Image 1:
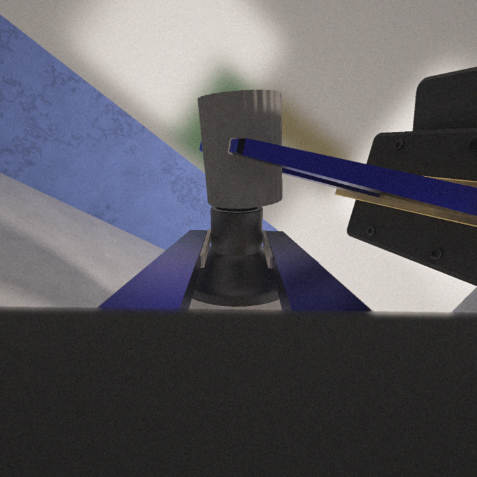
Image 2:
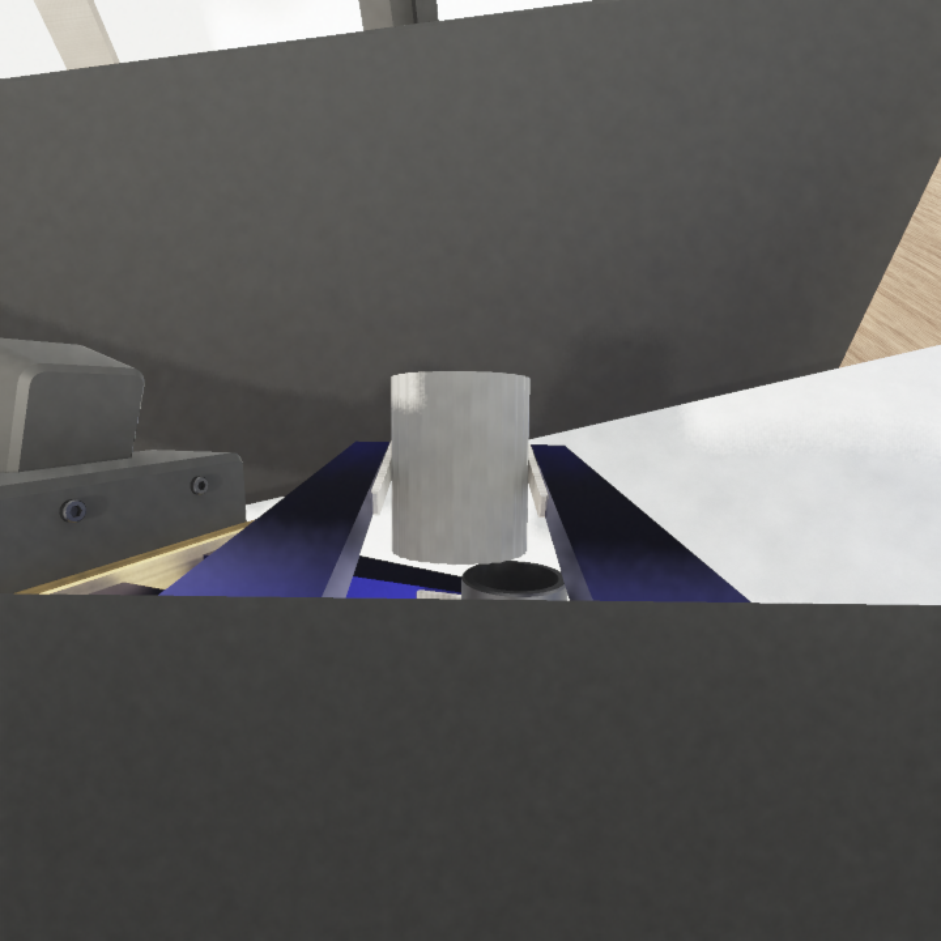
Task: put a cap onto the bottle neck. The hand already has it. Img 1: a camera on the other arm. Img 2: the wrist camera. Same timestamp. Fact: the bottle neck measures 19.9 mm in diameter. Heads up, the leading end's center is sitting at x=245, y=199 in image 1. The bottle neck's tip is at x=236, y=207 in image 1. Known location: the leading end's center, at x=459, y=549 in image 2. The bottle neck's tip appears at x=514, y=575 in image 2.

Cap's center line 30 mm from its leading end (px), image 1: x=239, y=102
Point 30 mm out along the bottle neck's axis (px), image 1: x=237, y=121
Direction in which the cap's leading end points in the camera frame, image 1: [0.06, 0.94, 0.34]
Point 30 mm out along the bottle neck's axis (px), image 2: x=519, y=414
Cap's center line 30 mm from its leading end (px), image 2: x=460, y=388
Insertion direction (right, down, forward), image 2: [-0.02, 0.99, 0.14]
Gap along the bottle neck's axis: 5 mm
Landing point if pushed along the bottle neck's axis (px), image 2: x=459, y=573
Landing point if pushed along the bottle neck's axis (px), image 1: x=244, y=212

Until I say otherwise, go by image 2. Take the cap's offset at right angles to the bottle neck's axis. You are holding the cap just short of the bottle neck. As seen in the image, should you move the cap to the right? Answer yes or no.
Yes

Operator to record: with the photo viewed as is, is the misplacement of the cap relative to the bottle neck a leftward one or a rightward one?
Leftward

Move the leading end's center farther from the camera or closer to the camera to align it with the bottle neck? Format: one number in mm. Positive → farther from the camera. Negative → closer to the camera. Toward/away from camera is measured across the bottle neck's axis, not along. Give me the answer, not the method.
0

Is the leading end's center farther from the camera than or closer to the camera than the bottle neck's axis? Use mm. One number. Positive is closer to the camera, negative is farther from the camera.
0

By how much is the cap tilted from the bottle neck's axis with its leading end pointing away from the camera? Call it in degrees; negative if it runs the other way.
-4
